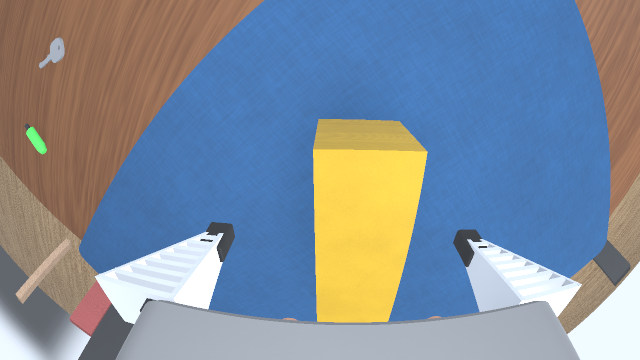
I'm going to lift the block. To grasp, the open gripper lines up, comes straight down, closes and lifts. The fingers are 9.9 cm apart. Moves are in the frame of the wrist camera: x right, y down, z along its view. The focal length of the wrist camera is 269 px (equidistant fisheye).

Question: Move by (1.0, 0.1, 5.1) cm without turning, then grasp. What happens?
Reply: It's held firmly, and lifts cleanly.

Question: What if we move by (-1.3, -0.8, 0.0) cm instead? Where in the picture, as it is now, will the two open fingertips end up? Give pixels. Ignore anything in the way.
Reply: (207, 211) and (431, 219)

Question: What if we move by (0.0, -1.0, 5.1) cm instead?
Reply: (259, 200) and (417, 205)
